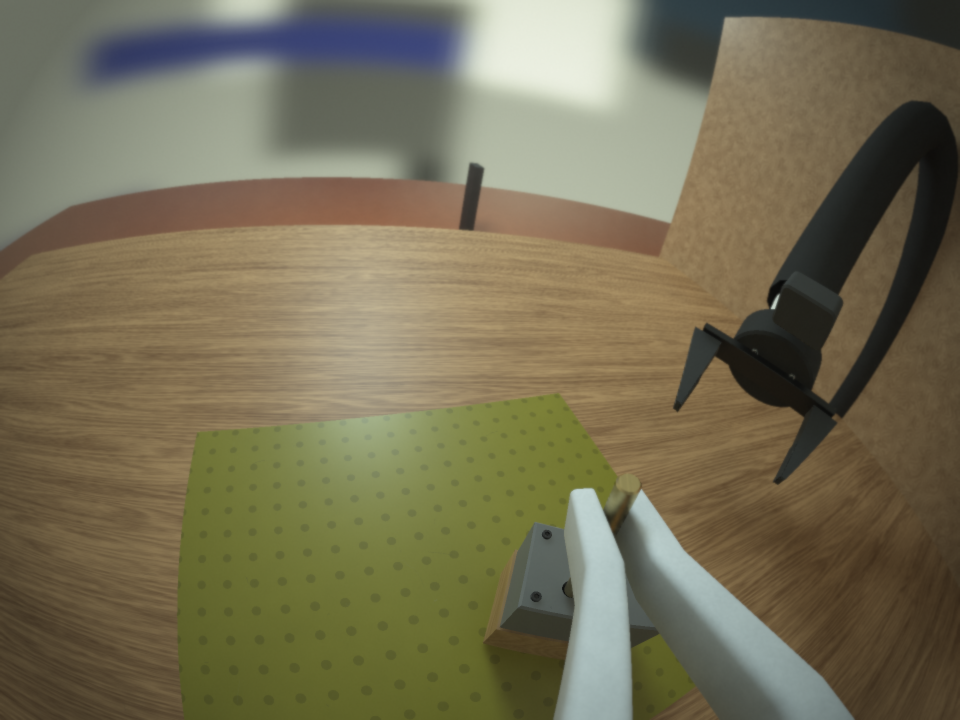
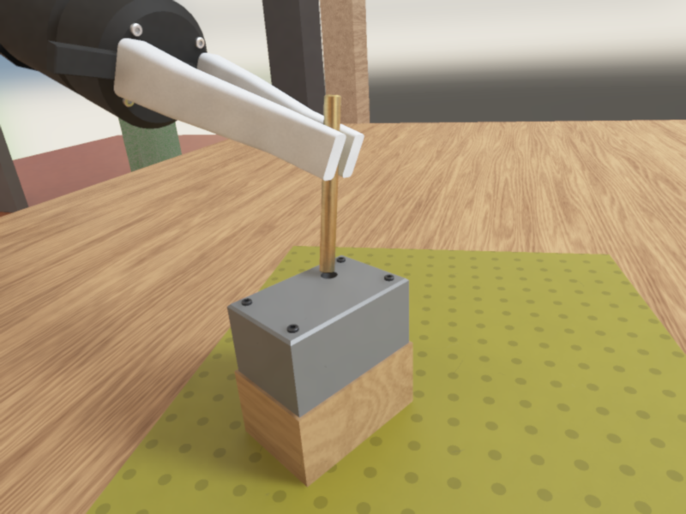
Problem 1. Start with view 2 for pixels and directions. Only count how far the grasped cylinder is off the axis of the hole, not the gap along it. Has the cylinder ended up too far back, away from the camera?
Yes
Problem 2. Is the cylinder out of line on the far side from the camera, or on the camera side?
On the far side from the camera, 0.7 mm.
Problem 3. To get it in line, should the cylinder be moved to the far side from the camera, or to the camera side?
To the camera side, 0.7 mm.
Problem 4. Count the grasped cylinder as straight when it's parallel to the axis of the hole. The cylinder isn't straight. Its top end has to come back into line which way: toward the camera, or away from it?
toward
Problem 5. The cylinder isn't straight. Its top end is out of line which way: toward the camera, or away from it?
away
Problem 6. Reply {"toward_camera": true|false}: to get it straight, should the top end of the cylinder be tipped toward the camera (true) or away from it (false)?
{"toward_camera": true}
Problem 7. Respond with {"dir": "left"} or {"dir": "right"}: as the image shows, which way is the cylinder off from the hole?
{"dir": "left"}
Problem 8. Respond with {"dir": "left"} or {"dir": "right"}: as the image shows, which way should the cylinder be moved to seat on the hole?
{"dir": "right"}
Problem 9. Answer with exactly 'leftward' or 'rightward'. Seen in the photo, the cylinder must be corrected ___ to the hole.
rightward
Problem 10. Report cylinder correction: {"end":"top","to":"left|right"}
{"end":"top","to":"left"}
